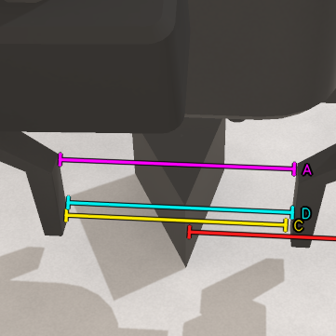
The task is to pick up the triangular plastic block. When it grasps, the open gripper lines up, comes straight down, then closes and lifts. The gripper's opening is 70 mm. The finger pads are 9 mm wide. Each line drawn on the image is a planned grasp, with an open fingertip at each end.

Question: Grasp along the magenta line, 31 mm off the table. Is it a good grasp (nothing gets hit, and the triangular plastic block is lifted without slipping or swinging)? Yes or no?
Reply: No
